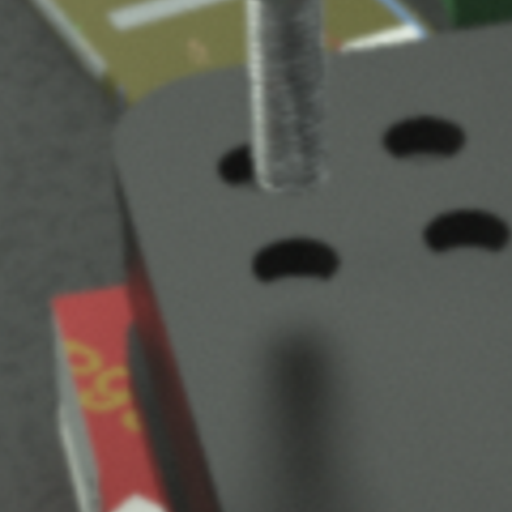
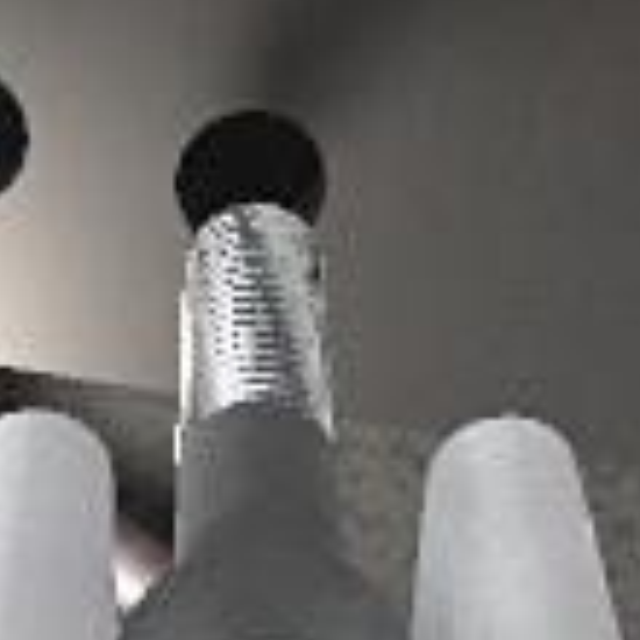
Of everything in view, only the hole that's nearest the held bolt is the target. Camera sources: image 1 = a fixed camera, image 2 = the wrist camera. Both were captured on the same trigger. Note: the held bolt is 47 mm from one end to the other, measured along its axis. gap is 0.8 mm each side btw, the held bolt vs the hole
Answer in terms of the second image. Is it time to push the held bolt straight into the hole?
Yes. It's lined up and straight, so slide it straight in.
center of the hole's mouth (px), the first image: (295, 263)
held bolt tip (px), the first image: (292, 174)
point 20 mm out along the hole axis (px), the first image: (289, 105)
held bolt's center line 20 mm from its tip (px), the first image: (286, 12)
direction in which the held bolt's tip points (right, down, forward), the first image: [0.01, 0.91, 0.42]
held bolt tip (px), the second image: (254, 263)
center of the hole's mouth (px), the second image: (251, 185)
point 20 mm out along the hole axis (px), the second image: (254, 332)
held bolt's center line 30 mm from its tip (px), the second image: (260, 549)
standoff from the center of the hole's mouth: 11.4 mm
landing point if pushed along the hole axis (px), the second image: (252, 185)
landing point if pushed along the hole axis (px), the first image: (296, 263)
